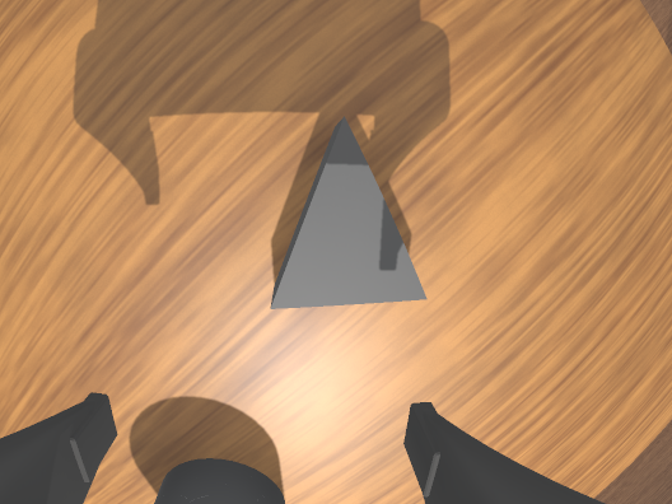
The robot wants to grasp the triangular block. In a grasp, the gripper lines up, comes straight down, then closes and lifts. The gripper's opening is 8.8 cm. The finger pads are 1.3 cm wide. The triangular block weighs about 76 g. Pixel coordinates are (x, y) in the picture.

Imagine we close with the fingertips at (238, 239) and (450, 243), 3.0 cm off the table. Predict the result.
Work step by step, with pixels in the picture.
Way in: clear.
The fingers overlap it by 0.4 cm from their tips.
Width at the pads: 4.9 cm
Once gripped, the pads press on it about 25° from head-on.
Weight: about 76 g
Center of mass: (344, 237), 0.1 cm horizontally from the middle of where it's gripped
The pads can hold that.
Answer: It's held firmly, and lifts cleanly.
